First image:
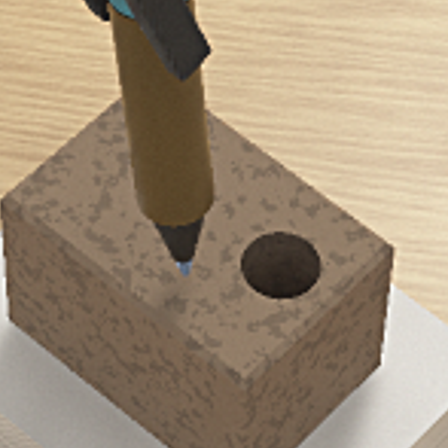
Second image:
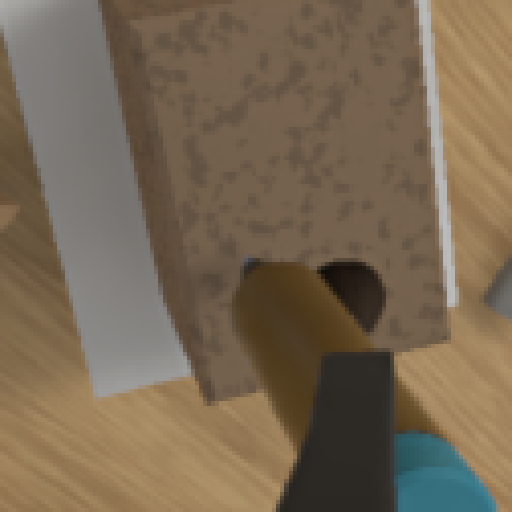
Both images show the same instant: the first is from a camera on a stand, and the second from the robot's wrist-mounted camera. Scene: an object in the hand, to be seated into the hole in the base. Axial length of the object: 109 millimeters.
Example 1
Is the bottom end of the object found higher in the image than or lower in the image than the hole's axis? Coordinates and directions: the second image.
Higher
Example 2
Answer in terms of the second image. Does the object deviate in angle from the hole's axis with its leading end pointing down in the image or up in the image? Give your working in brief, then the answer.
Leading end at [248, 260]
50 mm back along its center line: [308, 354]
If it were straight, that would be at [320, 378]
The difference has a component of 25.5 px up in the image
At about 5.79 px/mm, that's 25.5 / 5.79 = 4.4 mm
Its back end leans asin(4.4 / 50) = 5° that way, so its leading end points down in the image
So: Down
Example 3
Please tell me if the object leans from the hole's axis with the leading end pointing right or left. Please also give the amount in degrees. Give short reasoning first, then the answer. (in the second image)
Leading end at [248, 260]
50 mm back along its center line: [308, 354]
If it were straight, that would be at [320, 378]
The difference has a component of 11.1 px left
At about 6.3 px/mm, that's 11.1 / 6.3 = 1.8 mm
Its back end leans asin(1.8 / 50) = 2° that way, so its leading end points right
So: 2 degrees right
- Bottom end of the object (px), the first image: [185, 272]
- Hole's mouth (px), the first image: [281, 265]
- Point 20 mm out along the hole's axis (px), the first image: [284, 216]
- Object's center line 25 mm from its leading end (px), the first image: [177, 207]
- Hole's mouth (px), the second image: [341, 303]
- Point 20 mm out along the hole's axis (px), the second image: [372, 345]
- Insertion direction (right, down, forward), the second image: [-0.32, -0.40, 0.86]
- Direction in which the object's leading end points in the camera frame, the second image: [-0.28, -0.32, 0.90]
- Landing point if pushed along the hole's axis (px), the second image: [246, 258]
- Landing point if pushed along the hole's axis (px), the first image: [185, 276]
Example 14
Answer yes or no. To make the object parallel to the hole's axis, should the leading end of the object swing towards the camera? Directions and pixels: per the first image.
No
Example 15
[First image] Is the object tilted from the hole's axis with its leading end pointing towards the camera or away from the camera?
Towards
